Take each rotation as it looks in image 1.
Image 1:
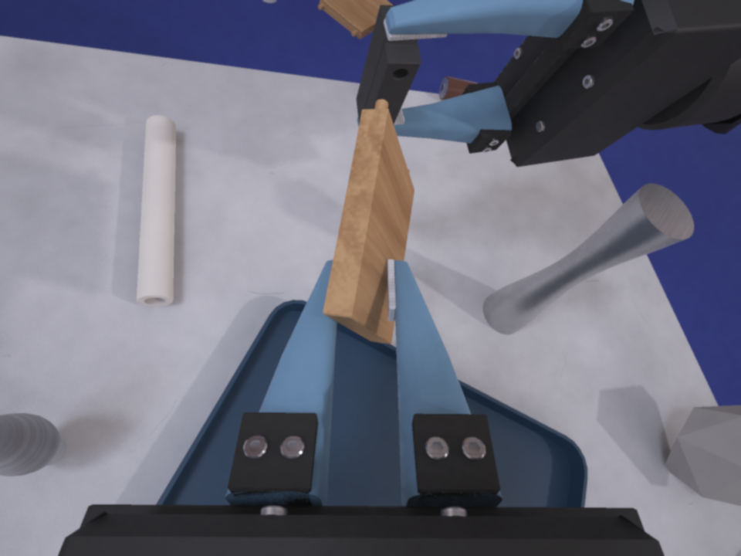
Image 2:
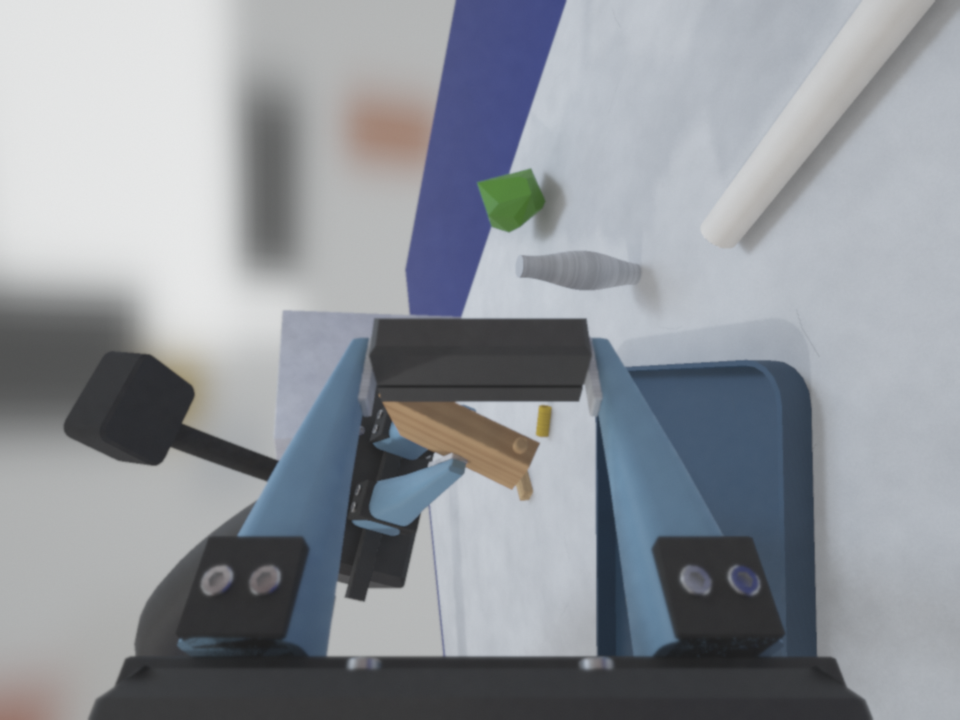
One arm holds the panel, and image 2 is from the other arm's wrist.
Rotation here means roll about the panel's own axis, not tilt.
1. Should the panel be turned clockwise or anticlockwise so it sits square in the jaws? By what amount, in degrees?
clockwise, 15°

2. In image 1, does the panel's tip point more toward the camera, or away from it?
away

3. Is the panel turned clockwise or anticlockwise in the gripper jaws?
anticlockwise

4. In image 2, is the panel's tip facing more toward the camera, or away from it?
toward
